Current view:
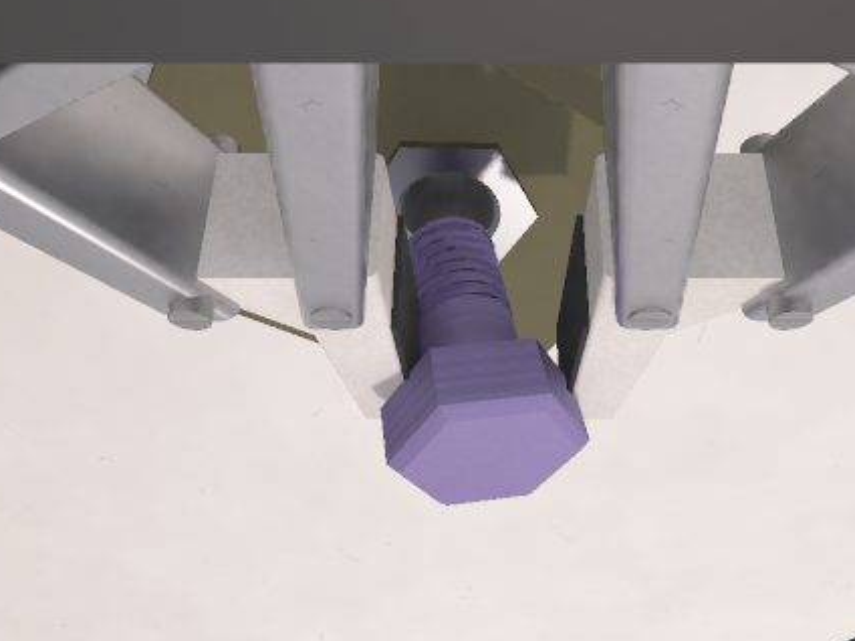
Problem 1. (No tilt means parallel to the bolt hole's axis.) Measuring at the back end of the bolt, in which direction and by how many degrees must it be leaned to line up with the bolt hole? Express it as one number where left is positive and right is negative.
+7°

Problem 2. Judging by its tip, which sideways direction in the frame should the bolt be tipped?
Right

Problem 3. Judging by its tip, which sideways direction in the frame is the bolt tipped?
Left

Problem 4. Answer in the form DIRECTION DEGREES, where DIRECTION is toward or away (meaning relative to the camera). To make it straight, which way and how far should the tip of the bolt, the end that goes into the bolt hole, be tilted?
away 2

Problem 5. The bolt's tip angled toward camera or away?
toward

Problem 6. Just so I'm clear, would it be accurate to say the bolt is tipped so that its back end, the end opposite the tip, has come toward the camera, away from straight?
No
